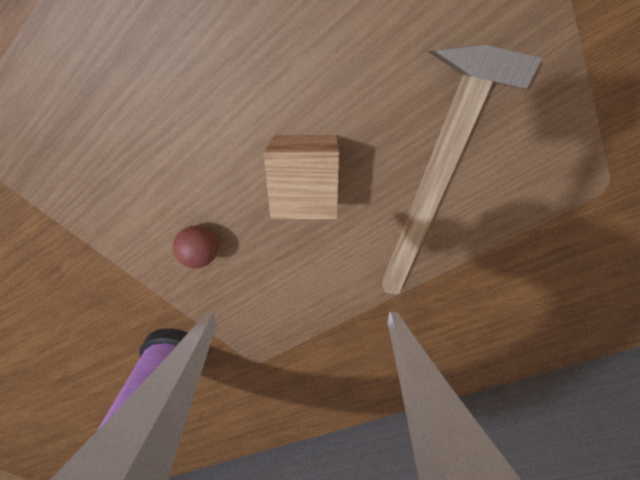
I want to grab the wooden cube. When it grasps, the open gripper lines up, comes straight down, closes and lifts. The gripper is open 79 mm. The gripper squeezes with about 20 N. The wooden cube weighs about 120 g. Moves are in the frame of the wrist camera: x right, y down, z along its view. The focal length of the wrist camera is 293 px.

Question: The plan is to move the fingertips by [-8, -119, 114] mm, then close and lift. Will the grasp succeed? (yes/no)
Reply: yes

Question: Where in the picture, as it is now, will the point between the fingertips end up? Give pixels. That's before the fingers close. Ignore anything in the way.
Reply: [300, 140]

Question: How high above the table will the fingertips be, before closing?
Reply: 30 mm

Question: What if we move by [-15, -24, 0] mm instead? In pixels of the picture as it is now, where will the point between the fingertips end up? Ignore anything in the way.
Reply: [269, 264]

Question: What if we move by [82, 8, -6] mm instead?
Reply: [490, 340]

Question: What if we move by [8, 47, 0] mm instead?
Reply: [320, 420]

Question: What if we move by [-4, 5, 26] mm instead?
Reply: [296, 315]

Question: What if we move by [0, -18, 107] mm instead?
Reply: [309, 261]

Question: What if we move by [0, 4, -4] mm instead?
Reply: [301, 329]

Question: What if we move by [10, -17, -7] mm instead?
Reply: [323, 283]

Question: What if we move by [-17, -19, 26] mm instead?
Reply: [273, 270]
